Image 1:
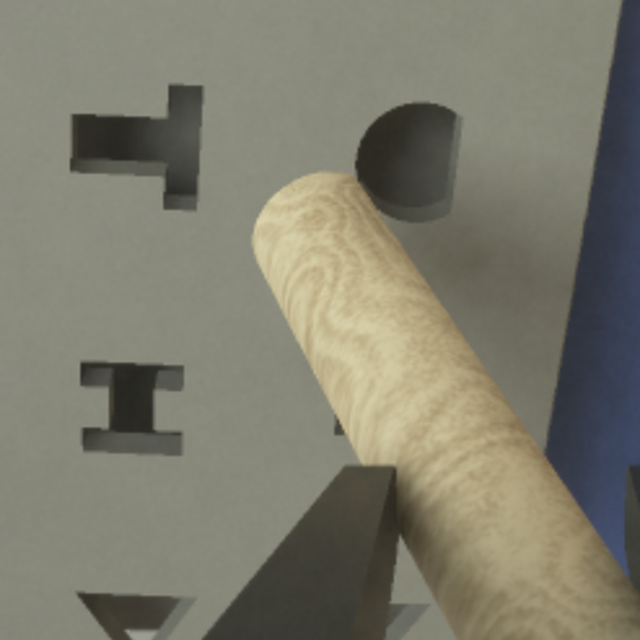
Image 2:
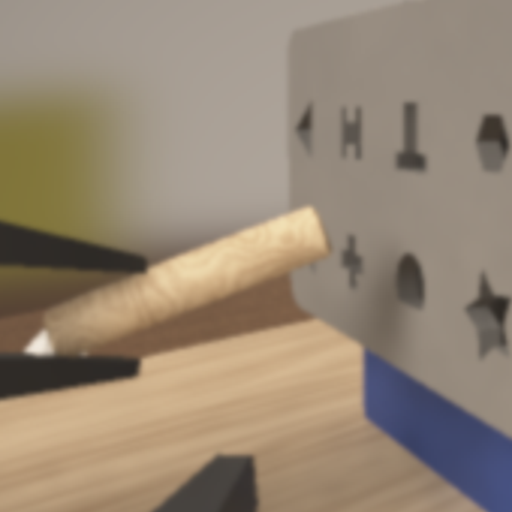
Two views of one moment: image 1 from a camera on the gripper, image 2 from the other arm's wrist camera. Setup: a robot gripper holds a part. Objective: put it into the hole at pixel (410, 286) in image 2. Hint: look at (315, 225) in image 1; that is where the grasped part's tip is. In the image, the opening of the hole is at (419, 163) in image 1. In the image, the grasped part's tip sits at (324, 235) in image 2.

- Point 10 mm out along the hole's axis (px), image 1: (426, 185)
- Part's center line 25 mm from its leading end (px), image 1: (383, 341)
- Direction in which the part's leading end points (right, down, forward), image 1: [-0.43, -0.61, 0.67]
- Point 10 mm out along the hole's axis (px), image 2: (377, 289)
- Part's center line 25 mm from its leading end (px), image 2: (237, 268)
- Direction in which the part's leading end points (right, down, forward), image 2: [0.92, -0.36, 0.17]
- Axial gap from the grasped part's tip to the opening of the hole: 24.9 mm
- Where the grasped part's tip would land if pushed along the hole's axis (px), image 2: (407, 229)
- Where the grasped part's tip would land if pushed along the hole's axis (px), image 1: (311, 165)
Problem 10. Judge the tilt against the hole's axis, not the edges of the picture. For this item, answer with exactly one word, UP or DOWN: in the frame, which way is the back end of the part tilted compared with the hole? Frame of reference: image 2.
DOWN
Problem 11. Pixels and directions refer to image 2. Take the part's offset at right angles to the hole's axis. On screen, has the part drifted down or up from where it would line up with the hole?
Up
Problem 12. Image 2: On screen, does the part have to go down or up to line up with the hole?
Down
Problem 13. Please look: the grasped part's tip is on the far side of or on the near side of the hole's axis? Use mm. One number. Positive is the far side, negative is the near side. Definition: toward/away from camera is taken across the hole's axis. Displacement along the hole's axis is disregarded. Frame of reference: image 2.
-1.5
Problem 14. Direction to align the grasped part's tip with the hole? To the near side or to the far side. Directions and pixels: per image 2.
Far side
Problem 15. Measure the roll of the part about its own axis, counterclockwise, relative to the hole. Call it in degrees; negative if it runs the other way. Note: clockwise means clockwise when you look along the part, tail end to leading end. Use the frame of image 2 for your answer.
7
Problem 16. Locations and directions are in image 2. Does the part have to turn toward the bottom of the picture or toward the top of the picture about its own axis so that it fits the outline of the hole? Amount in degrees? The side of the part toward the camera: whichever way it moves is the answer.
7° down
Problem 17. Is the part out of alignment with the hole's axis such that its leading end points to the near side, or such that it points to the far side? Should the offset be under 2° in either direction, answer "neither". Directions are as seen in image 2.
Near side
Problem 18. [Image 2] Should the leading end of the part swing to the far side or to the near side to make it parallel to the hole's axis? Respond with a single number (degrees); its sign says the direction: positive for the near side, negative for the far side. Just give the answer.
-14
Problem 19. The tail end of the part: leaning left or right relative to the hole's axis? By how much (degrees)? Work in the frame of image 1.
14° right
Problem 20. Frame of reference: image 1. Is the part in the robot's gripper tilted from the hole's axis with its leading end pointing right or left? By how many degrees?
14° left
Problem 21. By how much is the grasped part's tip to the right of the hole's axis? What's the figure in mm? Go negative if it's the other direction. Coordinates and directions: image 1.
-15.8
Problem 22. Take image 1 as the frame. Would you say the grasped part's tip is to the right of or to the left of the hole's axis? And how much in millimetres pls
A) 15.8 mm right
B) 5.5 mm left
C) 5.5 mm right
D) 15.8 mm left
D
